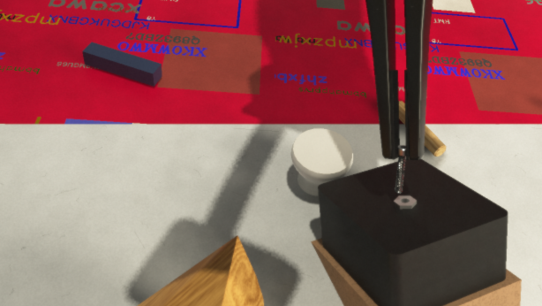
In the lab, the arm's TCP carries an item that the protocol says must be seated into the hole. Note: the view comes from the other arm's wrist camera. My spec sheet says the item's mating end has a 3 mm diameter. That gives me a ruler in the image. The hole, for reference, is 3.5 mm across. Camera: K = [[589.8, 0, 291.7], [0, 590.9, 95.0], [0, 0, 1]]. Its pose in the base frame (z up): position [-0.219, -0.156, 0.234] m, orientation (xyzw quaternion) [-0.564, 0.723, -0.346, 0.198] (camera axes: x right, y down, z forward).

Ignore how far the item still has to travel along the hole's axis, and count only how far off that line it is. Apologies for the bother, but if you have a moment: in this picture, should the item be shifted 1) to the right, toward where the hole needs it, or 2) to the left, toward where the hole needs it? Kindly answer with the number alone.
1
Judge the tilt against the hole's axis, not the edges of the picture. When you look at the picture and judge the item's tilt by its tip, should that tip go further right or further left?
The tip should go further right.
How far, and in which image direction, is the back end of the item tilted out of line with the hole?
7° to the right
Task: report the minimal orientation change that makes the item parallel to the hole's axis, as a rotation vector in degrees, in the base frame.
[-6, 3, 3]
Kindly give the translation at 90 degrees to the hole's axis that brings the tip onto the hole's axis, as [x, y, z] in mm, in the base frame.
[-1.2, -2.1, 0.7]
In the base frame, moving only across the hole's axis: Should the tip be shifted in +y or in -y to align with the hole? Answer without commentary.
-y
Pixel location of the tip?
(398, 191)
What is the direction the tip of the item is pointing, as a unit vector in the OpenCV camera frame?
[-0.03, 0.94, 0.35]
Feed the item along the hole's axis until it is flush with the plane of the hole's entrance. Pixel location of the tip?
(398, 200)
